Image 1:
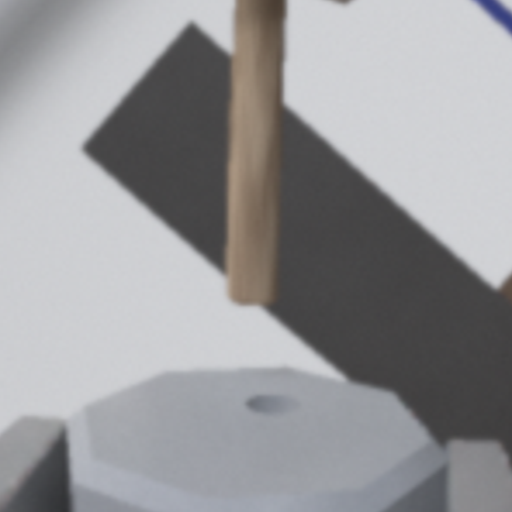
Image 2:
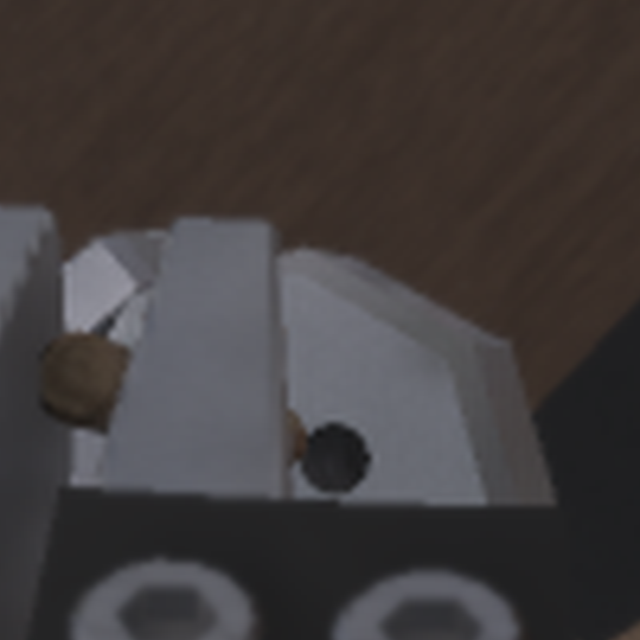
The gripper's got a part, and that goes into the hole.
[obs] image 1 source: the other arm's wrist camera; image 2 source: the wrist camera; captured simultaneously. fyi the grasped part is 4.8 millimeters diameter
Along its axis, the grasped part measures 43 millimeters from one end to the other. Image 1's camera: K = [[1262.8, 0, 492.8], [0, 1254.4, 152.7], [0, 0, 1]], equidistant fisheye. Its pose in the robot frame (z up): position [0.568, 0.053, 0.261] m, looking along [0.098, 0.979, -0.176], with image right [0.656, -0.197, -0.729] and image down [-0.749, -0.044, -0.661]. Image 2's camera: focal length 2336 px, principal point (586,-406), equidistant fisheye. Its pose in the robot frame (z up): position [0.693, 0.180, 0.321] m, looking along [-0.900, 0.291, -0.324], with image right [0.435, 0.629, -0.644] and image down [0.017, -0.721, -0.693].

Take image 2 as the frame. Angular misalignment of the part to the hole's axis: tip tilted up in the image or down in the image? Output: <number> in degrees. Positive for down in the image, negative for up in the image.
5
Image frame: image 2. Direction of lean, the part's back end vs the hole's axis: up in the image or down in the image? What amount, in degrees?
5° up
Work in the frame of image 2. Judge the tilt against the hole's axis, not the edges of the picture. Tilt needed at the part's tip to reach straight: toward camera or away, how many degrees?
Toward, 4°
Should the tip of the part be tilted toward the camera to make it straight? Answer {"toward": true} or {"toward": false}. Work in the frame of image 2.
{"toward": true}
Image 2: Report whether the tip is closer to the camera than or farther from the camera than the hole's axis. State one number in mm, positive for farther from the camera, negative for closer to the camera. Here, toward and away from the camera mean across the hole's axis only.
1.3
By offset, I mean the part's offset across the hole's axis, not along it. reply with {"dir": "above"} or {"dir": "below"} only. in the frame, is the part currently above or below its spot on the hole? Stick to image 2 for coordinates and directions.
{"dir": "above"}
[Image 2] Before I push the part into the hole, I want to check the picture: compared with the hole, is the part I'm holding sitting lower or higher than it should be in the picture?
higher
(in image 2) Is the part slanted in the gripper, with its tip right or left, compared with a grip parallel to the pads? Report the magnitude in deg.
10° right
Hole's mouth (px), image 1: (272,404)
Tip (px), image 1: (252,302)
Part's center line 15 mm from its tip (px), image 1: (255,141)
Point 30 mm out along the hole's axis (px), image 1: (281,90)
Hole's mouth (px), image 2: (334,459)
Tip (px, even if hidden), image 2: (273,440)
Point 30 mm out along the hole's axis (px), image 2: (197,470)
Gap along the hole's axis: 10.0 mm
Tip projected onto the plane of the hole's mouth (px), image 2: (314,438)
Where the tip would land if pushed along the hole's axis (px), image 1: (251,402)
